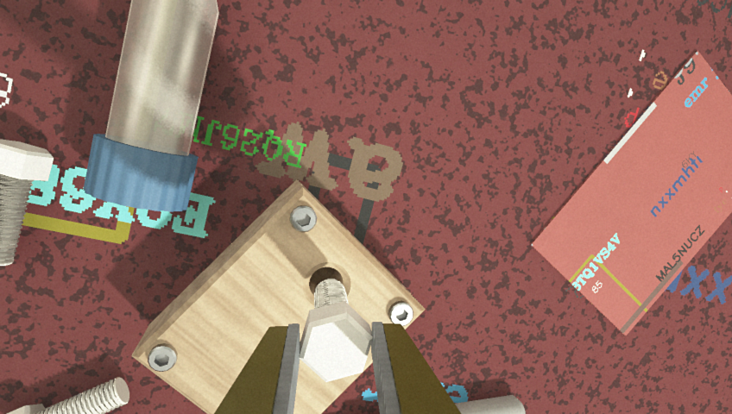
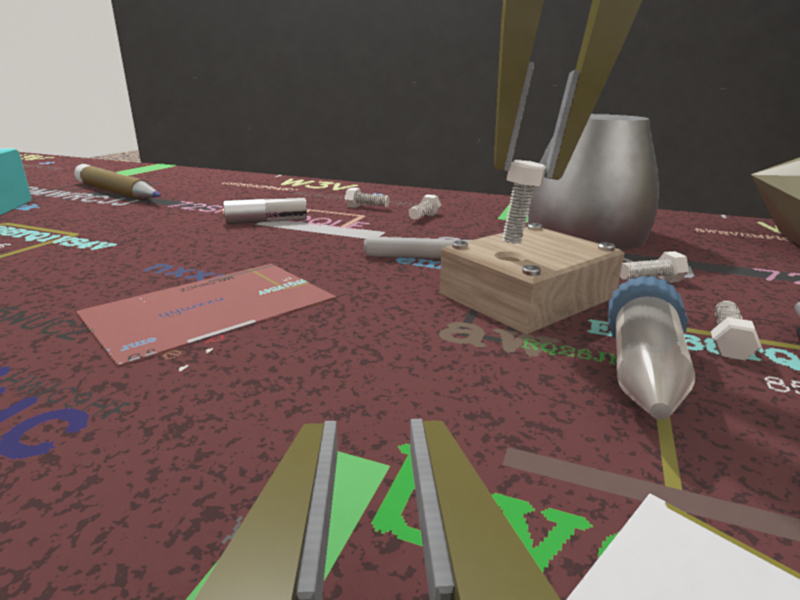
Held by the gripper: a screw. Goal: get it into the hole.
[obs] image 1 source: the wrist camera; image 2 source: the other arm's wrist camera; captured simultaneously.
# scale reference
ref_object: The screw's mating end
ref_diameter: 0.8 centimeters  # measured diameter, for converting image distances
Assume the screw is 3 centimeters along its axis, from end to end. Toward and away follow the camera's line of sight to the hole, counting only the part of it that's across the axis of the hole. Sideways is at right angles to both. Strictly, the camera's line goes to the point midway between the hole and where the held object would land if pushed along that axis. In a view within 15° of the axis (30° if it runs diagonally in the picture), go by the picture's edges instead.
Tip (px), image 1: [330, 293]
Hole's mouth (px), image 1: [327, 285]
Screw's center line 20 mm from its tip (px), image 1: [333, 326]
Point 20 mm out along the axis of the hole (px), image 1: [339, 314]
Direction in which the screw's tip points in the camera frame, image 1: [-0.10, -0.18, 0.98]
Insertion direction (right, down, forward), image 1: [-0.20, -0.17, 0.97]
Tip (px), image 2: [511, 241]
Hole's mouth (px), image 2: [510, 256]
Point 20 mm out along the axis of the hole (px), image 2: [515, 207]
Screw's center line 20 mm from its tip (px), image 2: [522, 191]
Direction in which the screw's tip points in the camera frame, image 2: [-0.12, 0.91, 0.40]
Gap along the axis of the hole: 6.3 mm
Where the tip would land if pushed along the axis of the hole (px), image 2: [510, 256]
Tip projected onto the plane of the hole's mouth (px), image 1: [326, 285]
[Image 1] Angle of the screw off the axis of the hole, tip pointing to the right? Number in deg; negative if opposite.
+6
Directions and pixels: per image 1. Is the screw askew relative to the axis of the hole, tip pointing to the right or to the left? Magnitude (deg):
6° right
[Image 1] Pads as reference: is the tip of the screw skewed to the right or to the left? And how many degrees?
3° left
